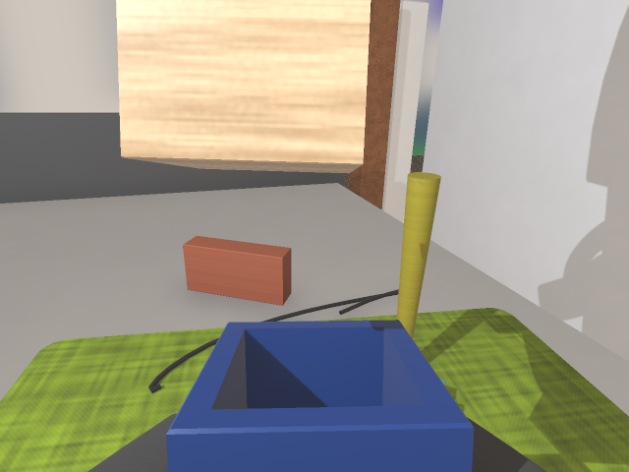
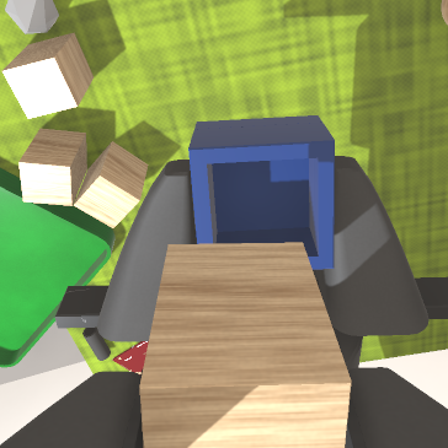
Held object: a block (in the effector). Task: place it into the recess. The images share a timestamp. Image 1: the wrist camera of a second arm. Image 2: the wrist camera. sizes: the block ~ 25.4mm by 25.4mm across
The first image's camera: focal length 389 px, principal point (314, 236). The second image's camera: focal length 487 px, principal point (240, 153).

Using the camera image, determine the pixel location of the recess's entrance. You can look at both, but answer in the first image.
(316, 358)

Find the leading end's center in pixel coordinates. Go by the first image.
(261, 167)

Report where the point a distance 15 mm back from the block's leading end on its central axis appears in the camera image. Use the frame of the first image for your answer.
(263, 51)

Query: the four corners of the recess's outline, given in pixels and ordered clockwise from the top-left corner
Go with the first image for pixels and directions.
(244, 328), (384, 326), (427, 405), (211, 409)

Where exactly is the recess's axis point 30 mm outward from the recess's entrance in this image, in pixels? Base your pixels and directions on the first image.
(315, 168)

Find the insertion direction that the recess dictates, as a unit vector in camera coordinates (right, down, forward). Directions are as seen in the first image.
[0.01, 0.99, 0.13]

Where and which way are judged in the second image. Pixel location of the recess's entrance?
(264, 211)

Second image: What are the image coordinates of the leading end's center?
(235, 300)

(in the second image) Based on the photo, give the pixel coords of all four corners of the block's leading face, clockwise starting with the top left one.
(168, 244), (302, 242), (296, 352), (172, 355)

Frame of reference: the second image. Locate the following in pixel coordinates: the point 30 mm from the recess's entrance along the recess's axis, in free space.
(272, 277)

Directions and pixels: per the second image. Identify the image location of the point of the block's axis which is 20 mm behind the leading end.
(240, 375)

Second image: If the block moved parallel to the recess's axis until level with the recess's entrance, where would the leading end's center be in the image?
(235, 230)

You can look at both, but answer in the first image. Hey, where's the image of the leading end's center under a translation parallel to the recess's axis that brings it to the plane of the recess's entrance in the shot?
(266, 374)

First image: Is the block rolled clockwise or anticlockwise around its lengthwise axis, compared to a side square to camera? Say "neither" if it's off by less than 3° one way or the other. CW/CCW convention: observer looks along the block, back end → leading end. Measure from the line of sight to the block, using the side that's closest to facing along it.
Clockwise

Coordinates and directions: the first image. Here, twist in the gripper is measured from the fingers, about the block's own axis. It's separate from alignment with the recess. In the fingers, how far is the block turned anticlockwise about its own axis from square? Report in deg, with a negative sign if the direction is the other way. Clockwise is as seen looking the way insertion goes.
-1

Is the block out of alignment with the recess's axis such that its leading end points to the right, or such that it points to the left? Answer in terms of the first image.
Left

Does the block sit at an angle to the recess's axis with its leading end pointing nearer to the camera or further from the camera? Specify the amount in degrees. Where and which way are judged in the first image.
0°

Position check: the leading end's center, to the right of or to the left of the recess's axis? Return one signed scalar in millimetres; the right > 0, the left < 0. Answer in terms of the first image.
-7.7

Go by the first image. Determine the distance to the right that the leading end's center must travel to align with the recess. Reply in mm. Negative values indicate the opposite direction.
7.7

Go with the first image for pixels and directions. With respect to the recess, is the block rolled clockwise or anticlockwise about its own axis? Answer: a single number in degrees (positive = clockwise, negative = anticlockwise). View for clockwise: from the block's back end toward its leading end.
4

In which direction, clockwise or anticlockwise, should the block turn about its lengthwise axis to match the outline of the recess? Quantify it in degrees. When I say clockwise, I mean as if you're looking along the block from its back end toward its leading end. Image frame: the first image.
4° anticlockwise

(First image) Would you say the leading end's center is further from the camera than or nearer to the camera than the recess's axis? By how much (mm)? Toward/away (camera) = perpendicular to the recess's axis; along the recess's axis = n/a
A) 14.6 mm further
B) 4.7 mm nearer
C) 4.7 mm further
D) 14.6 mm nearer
B

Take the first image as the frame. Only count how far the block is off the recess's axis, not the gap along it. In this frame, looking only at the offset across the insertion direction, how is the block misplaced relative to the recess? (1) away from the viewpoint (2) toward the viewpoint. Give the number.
2

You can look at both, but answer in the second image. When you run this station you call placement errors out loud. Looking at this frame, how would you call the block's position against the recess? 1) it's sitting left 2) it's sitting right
1
